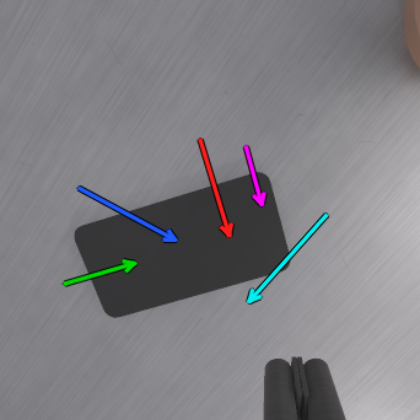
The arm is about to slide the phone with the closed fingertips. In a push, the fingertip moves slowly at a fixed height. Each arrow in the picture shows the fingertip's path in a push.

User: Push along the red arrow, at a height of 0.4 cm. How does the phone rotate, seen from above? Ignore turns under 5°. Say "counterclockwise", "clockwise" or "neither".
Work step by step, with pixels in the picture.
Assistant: The push goes from (200, 140) to (229, 235).
In the picture, it goes mostly down.
The center of mass is at (184, 248).
The push's line passes right of the center of mass.
Pushing down, right of the center of mass, turns it clockwise.
Answer: clockwise
